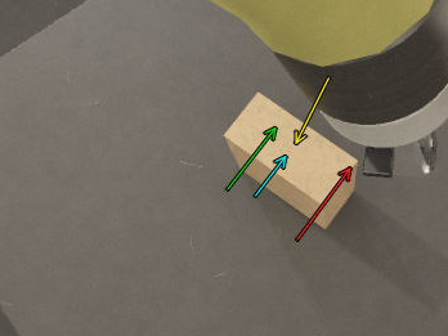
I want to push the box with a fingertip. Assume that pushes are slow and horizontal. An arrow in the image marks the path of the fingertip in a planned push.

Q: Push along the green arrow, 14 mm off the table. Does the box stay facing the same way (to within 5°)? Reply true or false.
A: false
